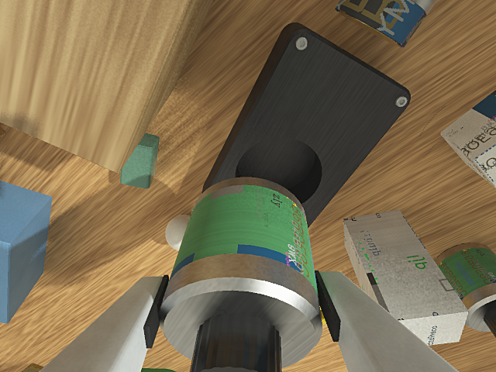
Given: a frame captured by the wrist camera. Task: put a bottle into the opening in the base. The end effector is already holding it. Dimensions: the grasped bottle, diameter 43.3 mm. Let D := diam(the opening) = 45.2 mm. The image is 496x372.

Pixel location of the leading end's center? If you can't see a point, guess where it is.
(248, 221)

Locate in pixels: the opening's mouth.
(278, 177)

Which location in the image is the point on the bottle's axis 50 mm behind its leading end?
(237, 356)

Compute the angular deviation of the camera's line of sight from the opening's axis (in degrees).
33°

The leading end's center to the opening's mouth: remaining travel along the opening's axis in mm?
44 mm

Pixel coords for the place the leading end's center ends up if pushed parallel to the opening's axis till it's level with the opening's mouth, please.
(247, 163)

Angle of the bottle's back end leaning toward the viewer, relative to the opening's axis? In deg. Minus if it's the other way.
0

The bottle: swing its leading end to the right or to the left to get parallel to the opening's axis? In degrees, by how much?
Left, 4°

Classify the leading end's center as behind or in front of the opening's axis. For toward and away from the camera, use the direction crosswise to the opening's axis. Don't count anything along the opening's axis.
In front

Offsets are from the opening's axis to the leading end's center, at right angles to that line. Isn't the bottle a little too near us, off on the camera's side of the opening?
Yes
